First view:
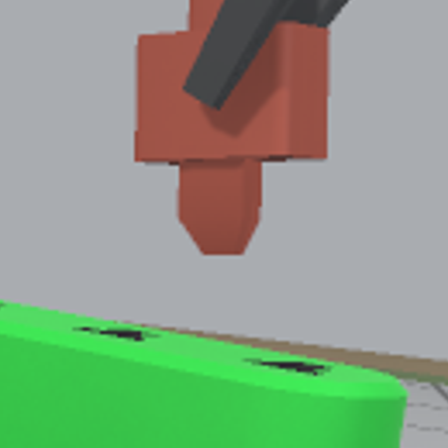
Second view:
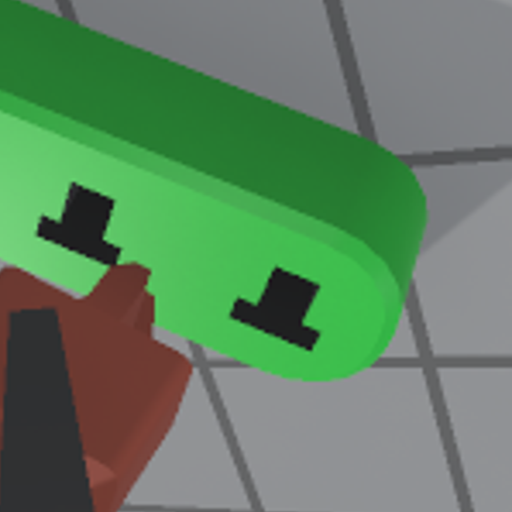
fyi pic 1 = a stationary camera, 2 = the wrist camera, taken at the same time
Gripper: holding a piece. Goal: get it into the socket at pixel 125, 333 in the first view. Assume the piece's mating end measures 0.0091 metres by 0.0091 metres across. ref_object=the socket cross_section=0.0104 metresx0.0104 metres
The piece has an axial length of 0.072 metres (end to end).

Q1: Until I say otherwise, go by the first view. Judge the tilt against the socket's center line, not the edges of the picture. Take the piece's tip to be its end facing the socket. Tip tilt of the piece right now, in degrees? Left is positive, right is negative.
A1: -7°
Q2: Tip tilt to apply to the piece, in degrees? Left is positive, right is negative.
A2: +7°
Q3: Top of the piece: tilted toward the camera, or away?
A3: Away
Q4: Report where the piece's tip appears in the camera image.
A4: (226, 255)
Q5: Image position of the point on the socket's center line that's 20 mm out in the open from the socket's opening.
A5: (146, 180)
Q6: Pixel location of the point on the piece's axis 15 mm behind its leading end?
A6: (229, 137)
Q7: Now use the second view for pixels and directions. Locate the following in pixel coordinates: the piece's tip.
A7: (138, 279)
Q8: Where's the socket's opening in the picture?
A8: (83, 222)
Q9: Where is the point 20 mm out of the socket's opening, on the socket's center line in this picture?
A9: (20, 335)
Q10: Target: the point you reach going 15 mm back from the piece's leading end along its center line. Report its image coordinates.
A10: (73, 367)
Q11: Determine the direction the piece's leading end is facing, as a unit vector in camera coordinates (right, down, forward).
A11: [0.49, -0.58, 0.65]
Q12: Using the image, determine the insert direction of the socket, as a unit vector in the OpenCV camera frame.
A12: [0.37, -0.63, 0.68]
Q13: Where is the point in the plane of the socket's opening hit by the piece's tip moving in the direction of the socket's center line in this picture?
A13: (171, 214)
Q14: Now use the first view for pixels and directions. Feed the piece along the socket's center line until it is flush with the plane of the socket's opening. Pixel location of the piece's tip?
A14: (213, 344)
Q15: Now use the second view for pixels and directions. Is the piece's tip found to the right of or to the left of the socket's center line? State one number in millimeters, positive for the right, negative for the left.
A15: 8.4
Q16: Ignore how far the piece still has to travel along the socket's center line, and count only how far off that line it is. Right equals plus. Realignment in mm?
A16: -8.4 mm
